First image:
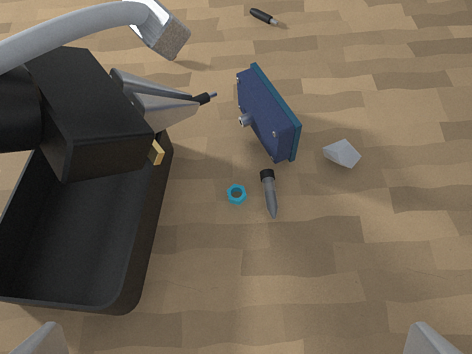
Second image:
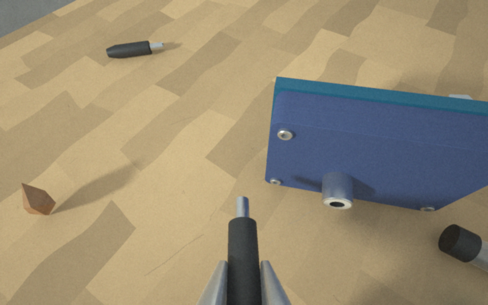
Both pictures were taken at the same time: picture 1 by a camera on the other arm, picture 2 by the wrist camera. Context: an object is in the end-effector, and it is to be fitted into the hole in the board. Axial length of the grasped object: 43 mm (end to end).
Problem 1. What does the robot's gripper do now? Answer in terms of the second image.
Tilt the object's rear end 15° left and 13° away from the camera, pivoting on its tip. Move the object 37 mm right and 11 mm away from the camera. Then guide it straight in.
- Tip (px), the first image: (216, 93)
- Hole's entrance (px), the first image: (240, 122)
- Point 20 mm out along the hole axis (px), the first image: (221, 130)
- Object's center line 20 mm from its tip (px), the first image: (199, 100)
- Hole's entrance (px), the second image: (336, 204)
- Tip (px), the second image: (241, 198)
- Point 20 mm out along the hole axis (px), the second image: (336, 255)
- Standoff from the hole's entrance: 8 mm
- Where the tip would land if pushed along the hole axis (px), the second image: (245, 180)
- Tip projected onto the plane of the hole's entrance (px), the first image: (223, 90)

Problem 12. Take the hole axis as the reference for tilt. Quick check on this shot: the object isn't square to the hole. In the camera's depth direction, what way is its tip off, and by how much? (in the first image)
Away from the camera, 20°

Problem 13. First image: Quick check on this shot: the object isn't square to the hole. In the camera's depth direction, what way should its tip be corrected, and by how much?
Toward the camera, 20°
